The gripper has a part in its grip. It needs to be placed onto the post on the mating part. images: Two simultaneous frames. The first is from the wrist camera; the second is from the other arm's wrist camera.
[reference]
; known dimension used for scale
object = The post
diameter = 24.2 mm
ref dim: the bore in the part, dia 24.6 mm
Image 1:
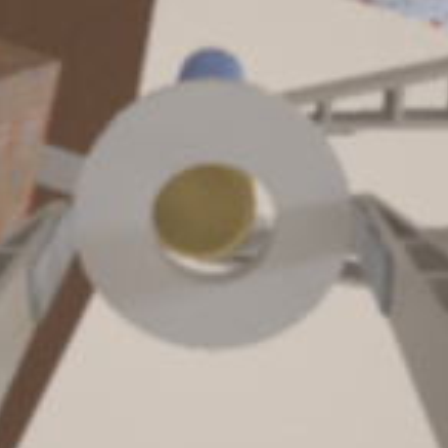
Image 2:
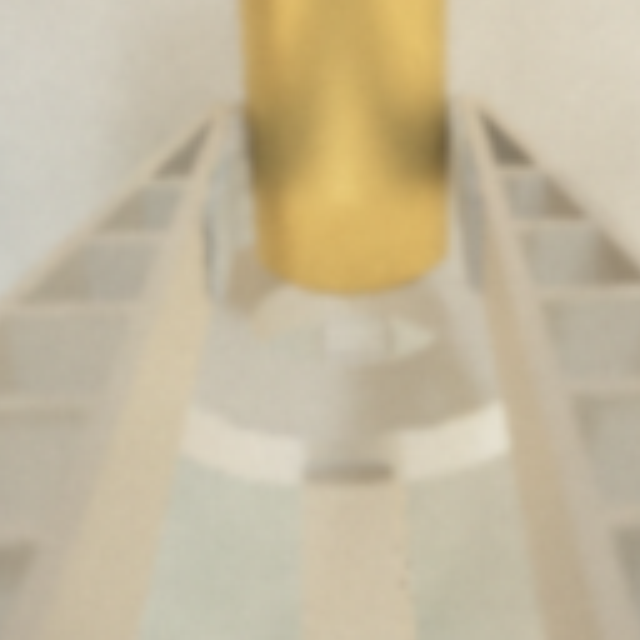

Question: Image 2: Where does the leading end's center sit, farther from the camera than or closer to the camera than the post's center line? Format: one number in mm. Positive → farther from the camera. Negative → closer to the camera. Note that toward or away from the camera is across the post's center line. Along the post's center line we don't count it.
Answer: -3
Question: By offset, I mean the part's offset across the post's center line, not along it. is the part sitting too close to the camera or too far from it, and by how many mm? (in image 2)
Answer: too close to the camera, 3 mm
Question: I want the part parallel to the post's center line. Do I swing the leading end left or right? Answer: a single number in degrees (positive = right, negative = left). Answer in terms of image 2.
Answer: 0
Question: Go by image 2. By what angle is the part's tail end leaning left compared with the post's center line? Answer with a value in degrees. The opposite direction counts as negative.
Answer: 0
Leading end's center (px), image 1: [212, 215]
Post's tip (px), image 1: [198, 208]
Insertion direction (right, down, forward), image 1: [0.02, -0.38, 0.93]
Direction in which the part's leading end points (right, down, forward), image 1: [0.02, -0.38, 0.92]
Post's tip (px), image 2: [353, 259]
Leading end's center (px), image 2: [349, 315]
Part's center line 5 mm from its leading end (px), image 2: [351, 351]
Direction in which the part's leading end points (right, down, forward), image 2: [-0.04, -0.93, -0.37]
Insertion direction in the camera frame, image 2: [-0.03, -0.93, -0.37]
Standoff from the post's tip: 6 mm
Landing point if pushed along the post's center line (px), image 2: [347, 271]
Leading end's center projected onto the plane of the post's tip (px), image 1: [213, 205]
